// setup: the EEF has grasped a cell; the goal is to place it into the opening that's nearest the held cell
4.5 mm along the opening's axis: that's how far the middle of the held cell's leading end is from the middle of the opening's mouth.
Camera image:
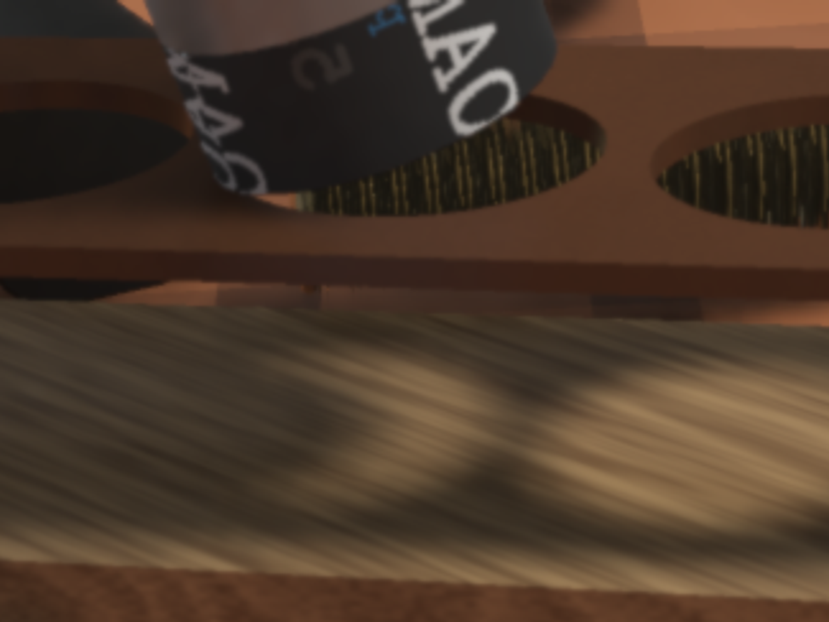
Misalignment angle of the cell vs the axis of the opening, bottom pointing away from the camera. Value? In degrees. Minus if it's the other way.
1

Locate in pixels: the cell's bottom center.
(385, 109)

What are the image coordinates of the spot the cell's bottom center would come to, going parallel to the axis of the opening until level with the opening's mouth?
(388, 156)

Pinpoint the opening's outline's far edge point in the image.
(410, 88)

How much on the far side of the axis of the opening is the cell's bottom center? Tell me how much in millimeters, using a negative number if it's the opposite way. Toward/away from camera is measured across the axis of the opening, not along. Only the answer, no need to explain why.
-1.6

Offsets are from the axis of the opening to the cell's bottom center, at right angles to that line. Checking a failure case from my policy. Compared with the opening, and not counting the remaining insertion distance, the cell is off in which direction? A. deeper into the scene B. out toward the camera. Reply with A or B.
B

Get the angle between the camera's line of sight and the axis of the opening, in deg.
71°

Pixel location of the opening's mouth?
(415, 149)

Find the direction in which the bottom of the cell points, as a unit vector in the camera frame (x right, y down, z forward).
[0.34, 0.81, 0.48]

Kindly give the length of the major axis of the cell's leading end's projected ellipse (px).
366 px

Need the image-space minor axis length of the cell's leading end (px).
119 px

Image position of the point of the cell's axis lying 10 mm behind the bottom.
(346, 7)

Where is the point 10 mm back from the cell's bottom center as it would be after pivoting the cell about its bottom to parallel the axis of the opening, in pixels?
(377, 0)

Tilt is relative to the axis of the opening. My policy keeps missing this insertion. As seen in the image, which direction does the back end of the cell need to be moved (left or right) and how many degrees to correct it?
Right, 16 degrees

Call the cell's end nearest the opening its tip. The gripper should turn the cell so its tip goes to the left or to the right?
So the tip goes to the left.
